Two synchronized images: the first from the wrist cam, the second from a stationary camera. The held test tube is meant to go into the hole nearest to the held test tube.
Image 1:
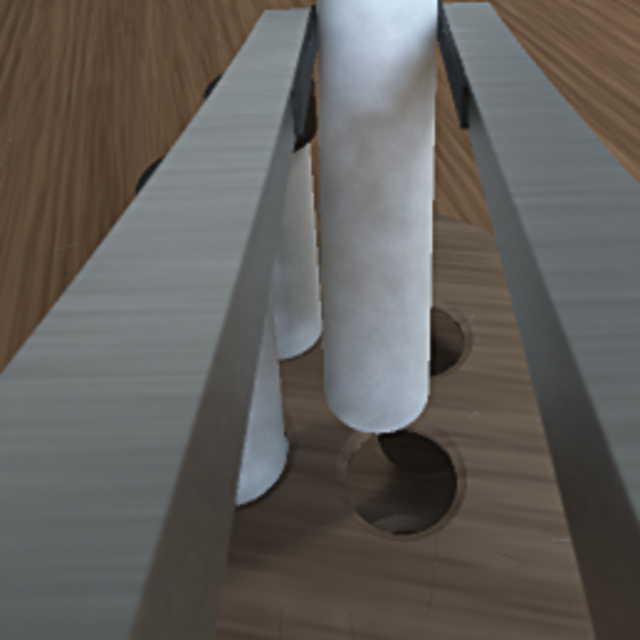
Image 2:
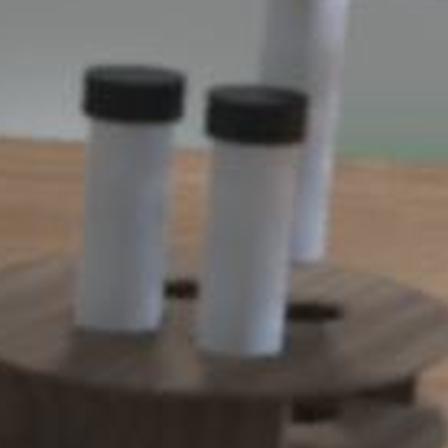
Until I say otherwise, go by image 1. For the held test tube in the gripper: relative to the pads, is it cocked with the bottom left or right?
Left
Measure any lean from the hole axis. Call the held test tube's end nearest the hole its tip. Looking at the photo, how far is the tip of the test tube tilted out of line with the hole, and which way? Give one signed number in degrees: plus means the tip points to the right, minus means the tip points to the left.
-2°
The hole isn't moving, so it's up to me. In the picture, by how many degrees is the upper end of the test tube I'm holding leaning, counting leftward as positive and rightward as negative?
-2°
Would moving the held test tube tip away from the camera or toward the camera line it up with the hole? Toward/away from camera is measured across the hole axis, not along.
Toward
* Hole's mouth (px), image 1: [400, 472]
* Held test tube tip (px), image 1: [376, 390]
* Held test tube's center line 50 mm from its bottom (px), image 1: [376, 98]
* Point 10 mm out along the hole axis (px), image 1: [398, 420]
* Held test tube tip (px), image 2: [281, 258]
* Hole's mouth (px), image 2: [302, 309]
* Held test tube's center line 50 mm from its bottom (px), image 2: [304, 18]
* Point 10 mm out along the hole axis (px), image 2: [306, 262]
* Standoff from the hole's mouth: 11.0 mm
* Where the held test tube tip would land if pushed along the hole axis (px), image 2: [276, 310]
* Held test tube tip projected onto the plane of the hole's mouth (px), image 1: [378, 446]
